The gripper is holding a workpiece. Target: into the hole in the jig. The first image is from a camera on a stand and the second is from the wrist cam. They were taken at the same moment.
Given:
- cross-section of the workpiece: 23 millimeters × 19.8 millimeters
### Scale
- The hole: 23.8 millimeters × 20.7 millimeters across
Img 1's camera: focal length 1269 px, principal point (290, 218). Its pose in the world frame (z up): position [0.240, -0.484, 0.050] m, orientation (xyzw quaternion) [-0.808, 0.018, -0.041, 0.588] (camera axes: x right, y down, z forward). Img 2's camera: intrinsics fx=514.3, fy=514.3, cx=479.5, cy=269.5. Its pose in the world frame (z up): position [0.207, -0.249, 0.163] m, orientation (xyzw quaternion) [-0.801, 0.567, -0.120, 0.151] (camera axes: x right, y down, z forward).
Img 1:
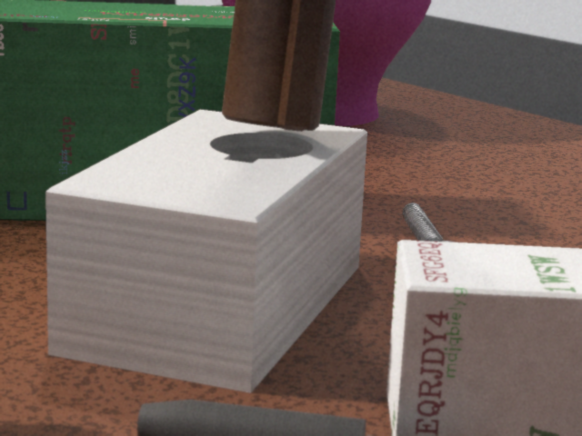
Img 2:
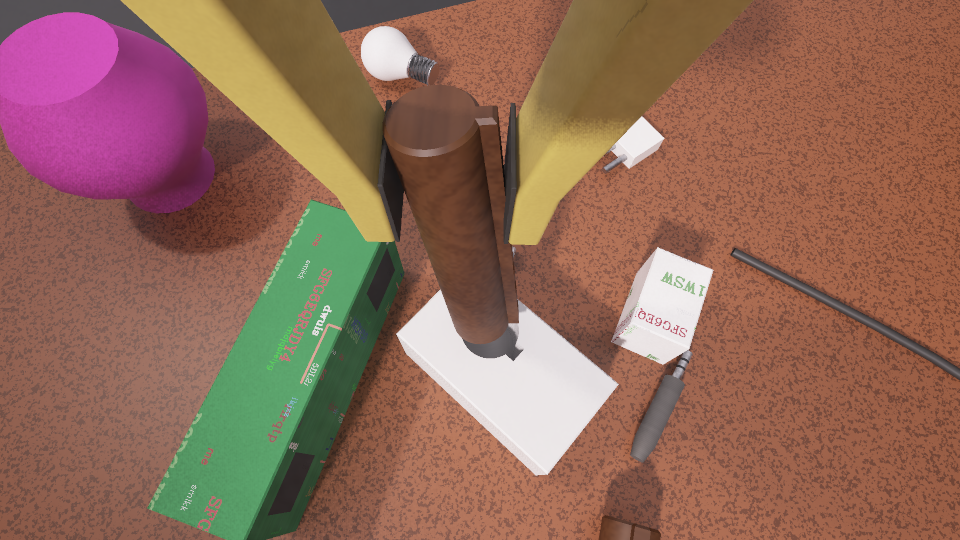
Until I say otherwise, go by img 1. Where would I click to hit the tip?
(270, 124)

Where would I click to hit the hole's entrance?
(261, 145)

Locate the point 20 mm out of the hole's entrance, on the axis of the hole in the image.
(265, 45)

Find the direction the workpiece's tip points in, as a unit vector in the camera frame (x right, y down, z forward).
[-0.13, 0.98, 0.13]

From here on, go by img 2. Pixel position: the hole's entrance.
(489, 329)

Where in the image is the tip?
(481, 318)

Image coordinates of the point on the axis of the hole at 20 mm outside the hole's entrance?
(492, 312)

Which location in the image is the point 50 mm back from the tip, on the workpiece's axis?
(461, 238)

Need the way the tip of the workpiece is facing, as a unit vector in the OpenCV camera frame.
[0.11, 0.51, 0.85]

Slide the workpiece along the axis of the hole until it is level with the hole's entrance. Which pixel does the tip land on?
(481, 321)

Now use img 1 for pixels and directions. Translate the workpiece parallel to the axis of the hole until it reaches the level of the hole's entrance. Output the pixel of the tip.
(269, 140)

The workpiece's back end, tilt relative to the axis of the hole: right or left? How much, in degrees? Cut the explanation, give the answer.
right, 5 degrees

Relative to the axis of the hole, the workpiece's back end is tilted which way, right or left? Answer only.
right

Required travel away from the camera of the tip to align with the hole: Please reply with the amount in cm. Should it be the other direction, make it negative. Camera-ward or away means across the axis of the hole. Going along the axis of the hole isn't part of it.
-0.4

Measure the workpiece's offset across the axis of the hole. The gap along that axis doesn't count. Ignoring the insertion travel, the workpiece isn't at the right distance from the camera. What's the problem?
It's too far from the camera.

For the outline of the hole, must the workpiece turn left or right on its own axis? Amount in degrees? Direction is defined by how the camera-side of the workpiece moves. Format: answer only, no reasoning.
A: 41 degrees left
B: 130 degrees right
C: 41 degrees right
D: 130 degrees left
A

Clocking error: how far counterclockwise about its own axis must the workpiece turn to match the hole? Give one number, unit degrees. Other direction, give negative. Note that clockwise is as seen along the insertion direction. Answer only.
-41

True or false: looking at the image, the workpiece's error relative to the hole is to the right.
True

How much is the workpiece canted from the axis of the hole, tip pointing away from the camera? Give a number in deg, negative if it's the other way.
-10

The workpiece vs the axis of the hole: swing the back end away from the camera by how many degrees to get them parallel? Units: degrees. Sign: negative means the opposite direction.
-10
